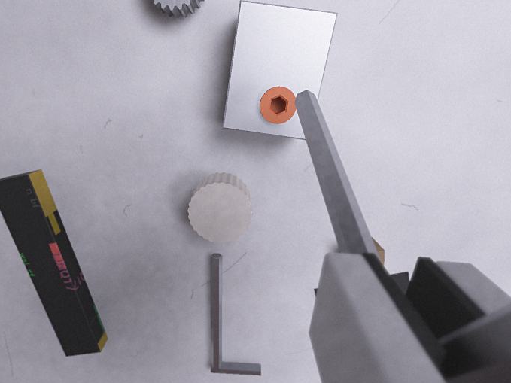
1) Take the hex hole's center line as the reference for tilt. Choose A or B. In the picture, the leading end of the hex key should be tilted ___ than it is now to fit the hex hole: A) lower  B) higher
A
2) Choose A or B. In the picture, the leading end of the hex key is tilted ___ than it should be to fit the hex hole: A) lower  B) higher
B
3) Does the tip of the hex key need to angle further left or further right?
Further right
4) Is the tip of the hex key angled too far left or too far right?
Too far left
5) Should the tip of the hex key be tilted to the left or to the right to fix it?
The tip should be tilted to the right.
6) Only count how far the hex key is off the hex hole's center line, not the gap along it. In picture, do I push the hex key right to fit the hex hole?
No
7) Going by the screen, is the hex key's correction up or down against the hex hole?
The correction is down on the screen.
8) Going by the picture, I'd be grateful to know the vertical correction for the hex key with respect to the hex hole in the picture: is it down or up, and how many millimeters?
Down, 3.4 mm
